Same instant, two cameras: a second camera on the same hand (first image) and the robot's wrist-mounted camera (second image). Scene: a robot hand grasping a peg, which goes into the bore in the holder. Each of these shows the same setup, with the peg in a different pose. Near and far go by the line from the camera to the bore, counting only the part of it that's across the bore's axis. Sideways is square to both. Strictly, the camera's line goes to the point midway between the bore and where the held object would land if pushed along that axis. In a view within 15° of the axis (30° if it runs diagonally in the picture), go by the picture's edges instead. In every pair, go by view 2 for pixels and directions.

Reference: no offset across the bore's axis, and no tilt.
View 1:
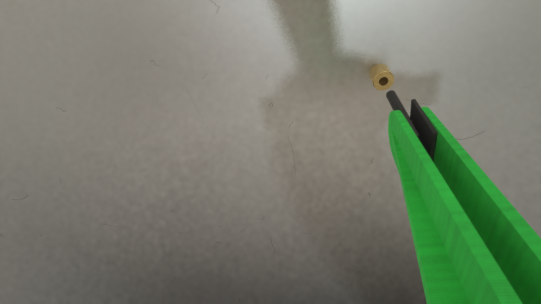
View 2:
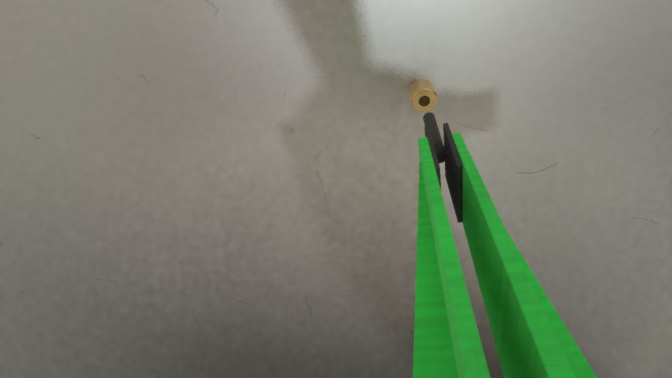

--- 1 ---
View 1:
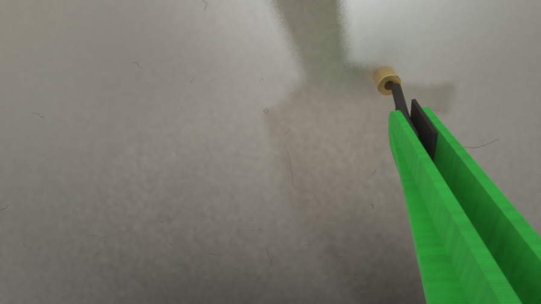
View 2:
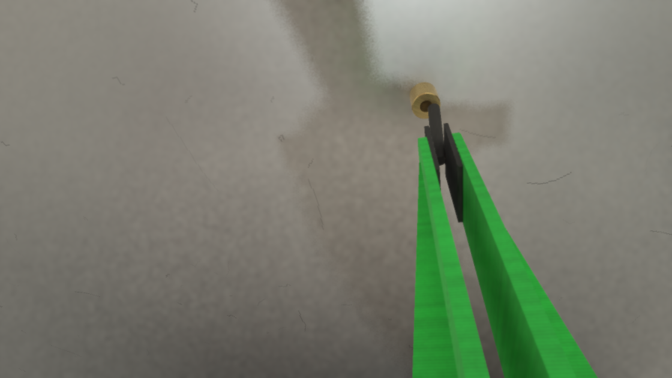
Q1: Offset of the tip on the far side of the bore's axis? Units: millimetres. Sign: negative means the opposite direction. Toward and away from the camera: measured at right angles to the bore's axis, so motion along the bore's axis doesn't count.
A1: 2
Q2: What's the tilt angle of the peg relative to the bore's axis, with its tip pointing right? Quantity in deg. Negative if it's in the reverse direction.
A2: 6
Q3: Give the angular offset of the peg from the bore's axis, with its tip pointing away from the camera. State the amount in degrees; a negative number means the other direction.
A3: -9
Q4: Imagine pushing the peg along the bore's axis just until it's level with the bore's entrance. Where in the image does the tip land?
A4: (433, 107)

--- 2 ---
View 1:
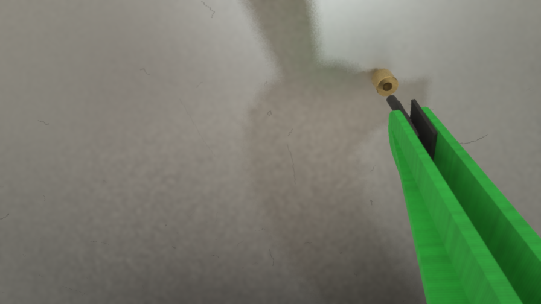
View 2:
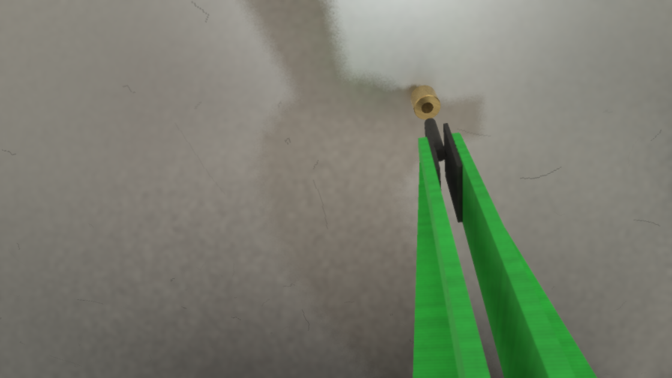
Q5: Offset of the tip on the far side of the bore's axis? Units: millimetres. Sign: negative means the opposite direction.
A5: 3
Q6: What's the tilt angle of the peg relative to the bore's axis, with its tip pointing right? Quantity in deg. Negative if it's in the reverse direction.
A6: 2
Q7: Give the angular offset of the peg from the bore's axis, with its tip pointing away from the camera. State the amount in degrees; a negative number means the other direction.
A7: 7
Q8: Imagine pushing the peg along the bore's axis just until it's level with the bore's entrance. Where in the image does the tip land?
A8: (426, 114)
